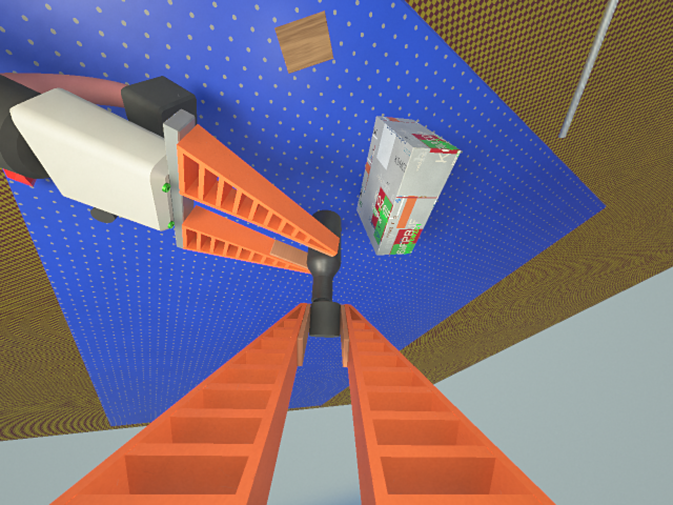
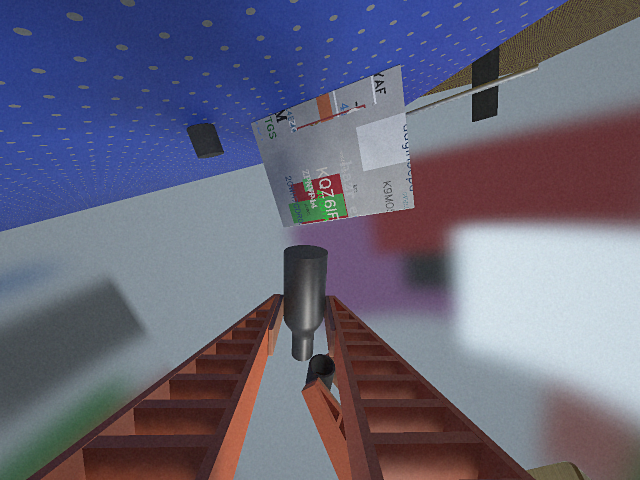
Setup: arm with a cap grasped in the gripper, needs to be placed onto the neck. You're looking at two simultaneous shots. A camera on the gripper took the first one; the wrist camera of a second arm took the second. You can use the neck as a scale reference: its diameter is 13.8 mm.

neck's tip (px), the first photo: [321, 301]
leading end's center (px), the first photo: [325, 304]
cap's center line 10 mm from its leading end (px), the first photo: [325, 321]
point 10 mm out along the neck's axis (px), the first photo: [321, 317]
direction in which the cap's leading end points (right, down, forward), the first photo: [0.02, -0.90, 0.43]
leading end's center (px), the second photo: [322, 364]
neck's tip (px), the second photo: [302, 352]
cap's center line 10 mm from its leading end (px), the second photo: [319, 376]
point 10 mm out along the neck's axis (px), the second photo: [301, 365]
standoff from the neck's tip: 5.9 mm
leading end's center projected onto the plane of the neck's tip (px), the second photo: [322, 357]
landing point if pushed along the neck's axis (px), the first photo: [326, 294]

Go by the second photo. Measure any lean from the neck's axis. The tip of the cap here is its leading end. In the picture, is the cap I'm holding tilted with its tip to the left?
No

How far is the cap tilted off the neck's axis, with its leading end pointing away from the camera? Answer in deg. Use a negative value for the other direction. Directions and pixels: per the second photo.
-2.5

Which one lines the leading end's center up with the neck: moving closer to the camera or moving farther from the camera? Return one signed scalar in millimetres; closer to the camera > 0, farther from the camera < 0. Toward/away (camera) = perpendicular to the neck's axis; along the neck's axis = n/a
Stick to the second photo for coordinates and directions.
-2.7

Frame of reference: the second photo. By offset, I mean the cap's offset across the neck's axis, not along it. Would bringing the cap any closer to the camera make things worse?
Yes

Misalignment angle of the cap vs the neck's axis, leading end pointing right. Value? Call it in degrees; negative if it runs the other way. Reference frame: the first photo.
0.0

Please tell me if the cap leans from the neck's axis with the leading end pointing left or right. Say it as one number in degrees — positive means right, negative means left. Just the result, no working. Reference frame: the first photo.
0.0
